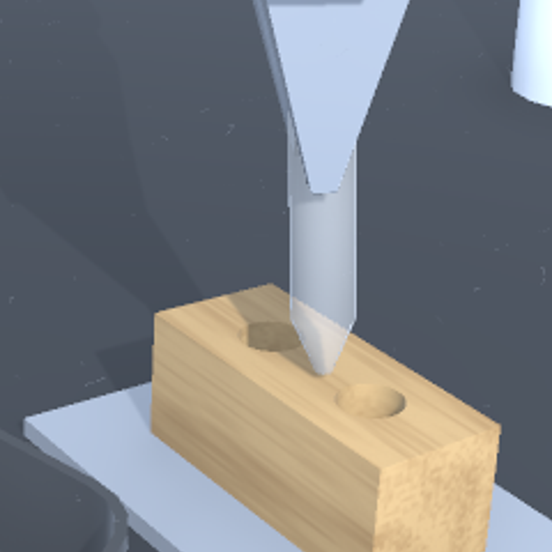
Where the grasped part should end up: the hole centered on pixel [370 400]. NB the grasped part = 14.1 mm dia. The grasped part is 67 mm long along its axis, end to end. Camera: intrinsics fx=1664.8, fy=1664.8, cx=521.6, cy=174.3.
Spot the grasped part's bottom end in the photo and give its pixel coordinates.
[323, 371]
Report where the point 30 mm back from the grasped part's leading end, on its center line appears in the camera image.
[323, 239]
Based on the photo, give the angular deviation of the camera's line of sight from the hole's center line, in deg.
62 degrees
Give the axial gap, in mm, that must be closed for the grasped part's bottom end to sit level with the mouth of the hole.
2.4 mm
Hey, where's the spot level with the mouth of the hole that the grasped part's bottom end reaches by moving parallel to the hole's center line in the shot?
[323, 381]
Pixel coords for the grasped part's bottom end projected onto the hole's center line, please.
[371, 390]
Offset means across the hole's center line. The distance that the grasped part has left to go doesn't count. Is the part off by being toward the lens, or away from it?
Away from the lens, 7.3 mm.
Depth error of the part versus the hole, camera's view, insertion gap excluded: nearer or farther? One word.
farther
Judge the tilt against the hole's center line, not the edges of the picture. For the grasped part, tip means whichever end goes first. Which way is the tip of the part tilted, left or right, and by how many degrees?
Right, 5 degrees
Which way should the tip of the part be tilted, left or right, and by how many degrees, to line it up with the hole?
Left, 5 degrees
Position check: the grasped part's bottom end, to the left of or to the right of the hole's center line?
Left
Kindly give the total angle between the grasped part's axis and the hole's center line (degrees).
6 degrees
